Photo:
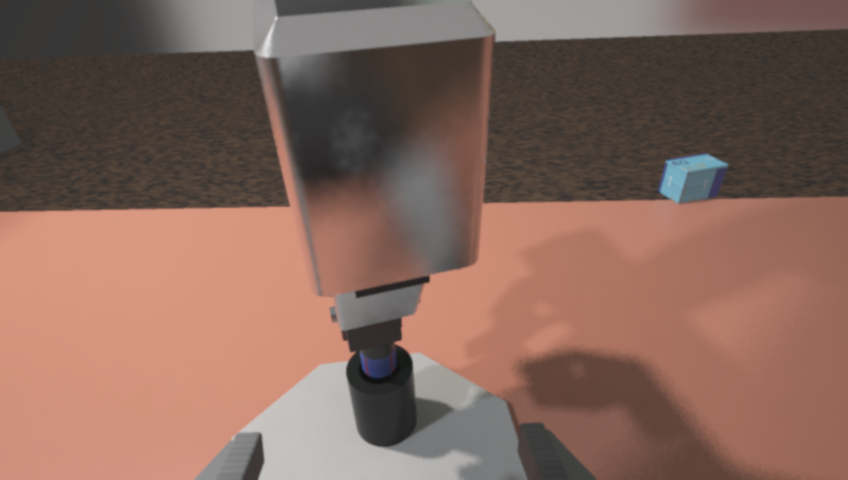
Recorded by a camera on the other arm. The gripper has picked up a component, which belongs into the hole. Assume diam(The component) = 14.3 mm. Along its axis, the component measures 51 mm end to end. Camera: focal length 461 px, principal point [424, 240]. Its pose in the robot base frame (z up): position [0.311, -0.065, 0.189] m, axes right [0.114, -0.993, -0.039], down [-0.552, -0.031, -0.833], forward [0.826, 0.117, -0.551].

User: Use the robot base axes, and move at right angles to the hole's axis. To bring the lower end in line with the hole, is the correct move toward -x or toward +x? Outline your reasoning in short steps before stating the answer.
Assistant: Move to the right ≈ -0.1 mm, along [0.29, -0.96, 0.00]
Move away from the viewer ≈ -1.1 mm, along [0.96, 0.29, 0.00]
x: -0.1 × 0.29 + -1.1 × 0.96 = -1.1 mm
Final answer: -x

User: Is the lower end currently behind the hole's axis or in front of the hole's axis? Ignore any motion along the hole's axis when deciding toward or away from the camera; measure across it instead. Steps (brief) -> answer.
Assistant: Lower end at [379, 363], hole at [379, 366]
Gap along the axis ≈ 0.7 mm
Pushed straight in, it lands at [379, 364]
Its miss has a component of 1.9 px away from the viewer
Scale that way ≈ 1.84 px/mm
Offset = 1.9 / 1.84 = 1.0 mm
Final answer: behind

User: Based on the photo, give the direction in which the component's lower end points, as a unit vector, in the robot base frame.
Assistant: [0.08, 0.03, -1.00]

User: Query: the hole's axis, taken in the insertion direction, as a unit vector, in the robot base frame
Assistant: [0.00, 0.00, -1.00]

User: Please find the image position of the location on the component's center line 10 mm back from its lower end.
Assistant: [377, 348]

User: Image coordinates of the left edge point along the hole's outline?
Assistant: [359, 370]

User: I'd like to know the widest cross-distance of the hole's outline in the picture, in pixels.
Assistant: 40 px

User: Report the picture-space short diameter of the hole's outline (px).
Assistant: 31 px

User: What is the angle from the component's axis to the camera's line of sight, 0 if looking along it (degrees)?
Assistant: 37°

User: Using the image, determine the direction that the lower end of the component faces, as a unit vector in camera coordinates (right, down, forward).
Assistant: [0.02, 0.78, 0.62]

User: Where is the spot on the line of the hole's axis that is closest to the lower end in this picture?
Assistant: [379, 365]

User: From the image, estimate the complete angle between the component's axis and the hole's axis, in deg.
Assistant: 5°
